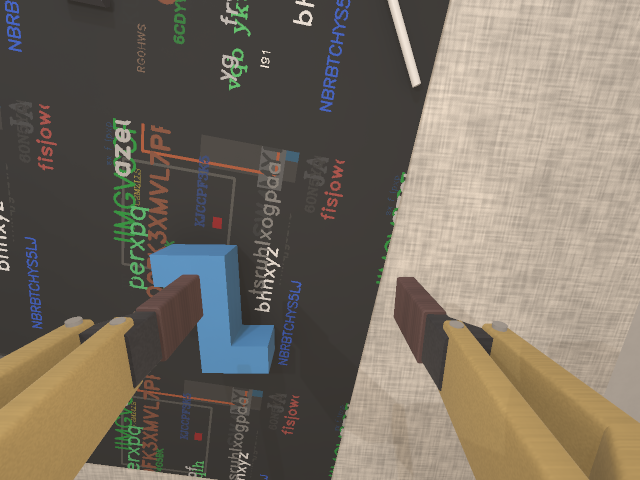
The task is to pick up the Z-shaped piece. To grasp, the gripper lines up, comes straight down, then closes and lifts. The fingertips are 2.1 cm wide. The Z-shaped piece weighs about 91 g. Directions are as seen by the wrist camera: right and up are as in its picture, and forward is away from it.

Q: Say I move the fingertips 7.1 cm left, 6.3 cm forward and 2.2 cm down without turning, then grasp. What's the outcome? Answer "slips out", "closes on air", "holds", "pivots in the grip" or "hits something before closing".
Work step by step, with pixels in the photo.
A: Open fingertips: (145, 307) and (280, 308)
Their height above the table: 1.6 cm
Way in: clear.
The fingers overlap it by 1.4 cm from their tips.
Width at the pads: 2.3 cm
Once gripped, the pads press on it head-on.
Weight: about 91 g
Center of mass: (219, 307), 0.1 cm horizontally from the middle of where it's gripped
The pads can hold that.
Answer: holds
